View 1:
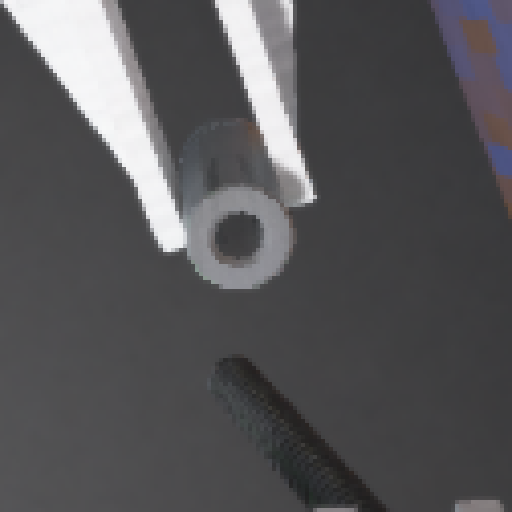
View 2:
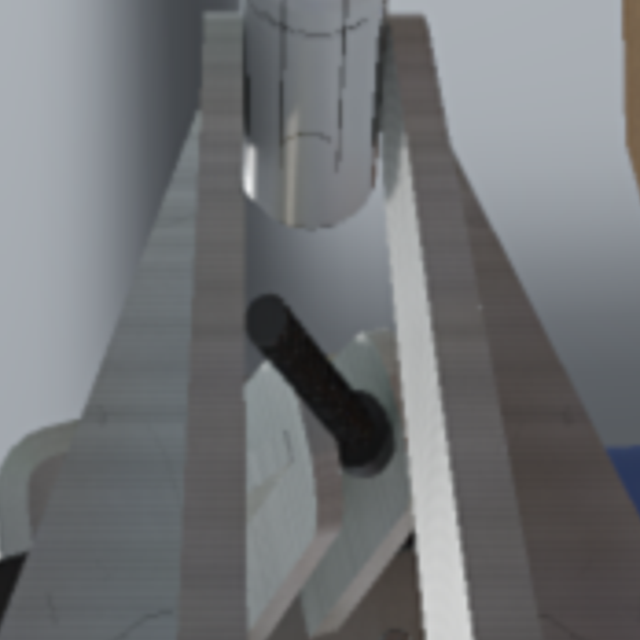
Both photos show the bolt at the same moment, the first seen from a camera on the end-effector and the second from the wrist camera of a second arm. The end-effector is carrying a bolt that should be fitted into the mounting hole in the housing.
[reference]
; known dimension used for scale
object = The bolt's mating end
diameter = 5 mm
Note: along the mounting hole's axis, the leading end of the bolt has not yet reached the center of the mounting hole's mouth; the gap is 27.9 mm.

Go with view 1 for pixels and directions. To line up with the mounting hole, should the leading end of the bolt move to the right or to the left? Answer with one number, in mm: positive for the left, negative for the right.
-3
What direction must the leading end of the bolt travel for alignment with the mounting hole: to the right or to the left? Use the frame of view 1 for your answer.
Right
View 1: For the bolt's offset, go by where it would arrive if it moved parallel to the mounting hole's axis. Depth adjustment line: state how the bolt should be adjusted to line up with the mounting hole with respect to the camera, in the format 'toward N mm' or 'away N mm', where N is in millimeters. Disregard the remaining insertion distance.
toward 4 mm
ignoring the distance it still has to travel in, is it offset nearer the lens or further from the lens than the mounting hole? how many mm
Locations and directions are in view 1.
further from the lens, 4 mm
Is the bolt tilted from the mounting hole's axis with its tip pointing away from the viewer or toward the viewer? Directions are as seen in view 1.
Toward
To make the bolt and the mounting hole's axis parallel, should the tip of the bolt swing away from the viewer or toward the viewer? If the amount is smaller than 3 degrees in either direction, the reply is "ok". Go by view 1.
Away
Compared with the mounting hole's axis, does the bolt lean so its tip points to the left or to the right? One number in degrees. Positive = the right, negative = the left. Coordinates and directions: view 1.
-20
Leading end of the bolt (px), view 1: [230, 377]
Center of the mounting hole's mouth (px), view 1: [239, 238]
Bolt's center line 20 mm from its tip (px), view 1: [323, 482]
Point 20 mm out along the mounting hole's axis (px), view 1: [250, 306]
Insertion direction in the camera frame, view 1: [-0.09, -0.13, 0.99]
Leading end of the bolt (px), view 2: [265, 318]
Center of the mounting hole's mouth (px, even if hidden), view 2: [308, 167]
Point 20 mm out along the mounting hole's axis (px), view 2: [303, 299]
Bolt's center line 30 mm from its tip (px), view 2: [346, 417]
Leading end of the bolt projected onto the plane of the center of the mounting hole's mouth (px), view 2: [269, 138]
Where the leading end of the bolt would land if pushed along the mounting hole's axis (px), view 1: [218, 271]
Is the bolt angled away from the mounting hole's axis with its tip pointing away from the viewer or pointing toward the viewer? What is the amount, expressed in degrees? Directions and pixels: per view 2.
Toward, 12 degrees
